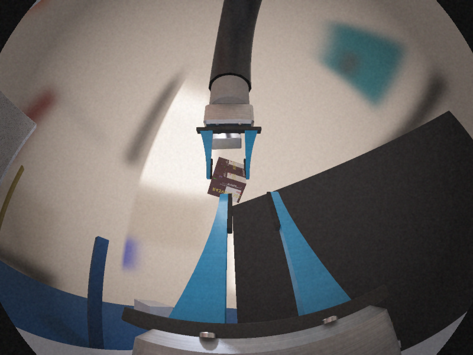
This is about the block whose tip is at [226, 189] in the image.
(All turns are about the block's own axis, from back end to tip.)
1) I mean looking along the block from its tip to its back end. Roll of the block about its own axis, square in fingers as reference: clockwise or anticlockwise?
clockwise
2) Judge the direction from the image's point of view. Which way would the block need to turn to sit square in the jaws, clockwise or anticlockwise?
anticlockwise
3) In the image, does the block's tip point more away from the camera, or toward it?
toward
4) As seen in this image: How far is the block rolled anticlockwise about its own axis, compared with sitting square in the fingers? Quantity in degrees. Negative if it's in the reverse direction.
-19
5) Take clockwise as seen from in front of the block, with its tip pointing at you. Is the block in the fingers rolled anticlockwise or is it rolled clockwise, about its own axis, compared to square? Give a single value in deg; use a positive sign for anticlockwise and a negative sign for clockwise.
-19
